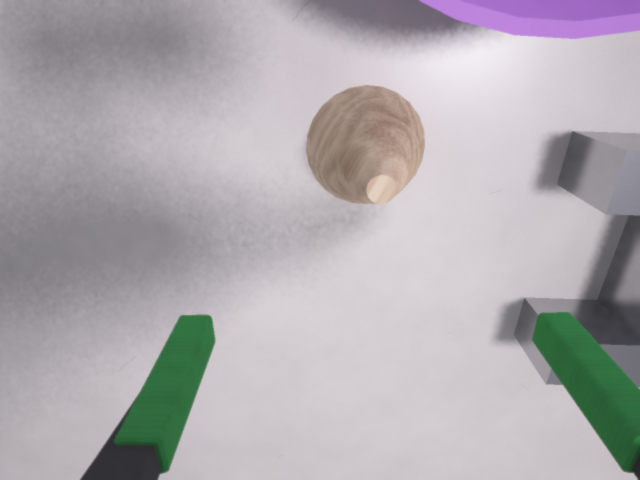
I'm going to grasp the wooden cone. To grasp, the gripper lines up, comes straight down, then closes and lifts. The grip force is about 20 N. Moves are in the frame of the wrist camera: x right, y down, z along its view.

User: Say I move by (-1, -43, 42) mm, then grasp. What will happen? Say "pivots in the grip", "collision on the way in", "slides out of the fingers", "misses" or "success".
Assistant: success
